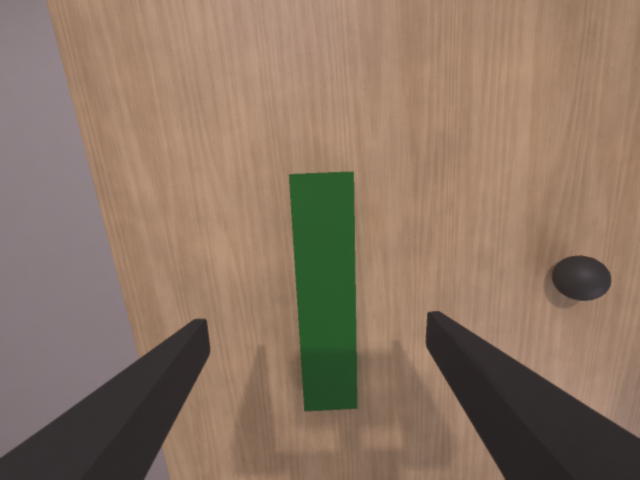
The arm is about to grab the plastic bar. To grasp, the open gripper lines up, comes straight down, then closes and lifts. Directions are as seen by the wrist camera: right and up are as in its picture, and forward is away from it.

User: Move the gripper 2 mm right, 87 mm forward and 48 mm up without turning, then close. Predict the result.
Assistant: It's held firmly, and lifts cleanly.

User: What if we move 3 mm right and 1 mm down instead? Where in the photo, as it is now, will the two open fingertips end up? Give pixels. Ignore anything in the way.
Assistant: (217, 336) and (434, 329)

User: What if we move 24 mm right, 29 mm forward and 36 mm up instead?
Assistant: (274, 248) and (451, 243)
